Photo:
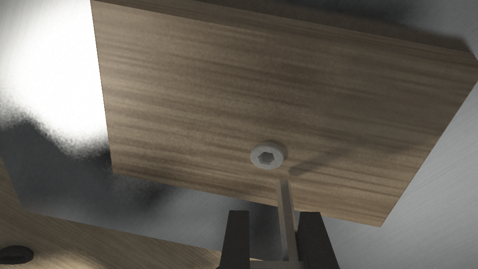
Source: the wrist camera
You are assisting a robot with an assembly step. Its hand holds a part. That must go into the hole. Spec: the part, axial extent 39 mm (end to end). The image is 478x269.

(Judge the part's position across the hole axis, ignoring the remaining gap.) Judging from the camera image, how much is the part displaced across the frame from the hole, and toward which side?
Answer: 7 mm toward the right
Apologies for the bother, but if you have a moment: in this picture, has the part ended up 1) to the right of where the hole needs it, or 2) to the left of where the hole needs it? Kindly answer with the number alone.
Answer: 1
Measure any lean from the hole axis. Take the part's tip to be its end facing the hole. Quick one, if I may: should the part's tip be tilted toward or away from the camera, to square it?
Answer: Toward
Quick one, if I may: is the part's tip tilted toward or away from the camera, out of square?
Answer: Away
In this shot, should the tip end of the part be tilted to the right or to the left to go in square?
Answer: It should be tilted to the right.
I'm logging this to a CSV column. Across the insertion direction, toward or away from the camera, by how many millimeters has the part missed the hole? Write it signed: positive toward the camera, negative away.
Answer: -10
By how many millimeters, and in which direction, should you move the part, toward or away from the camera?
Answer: 10 mm toward the camera
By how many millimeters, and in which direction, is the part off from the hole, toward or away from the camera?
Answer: 10 mm away from the camera
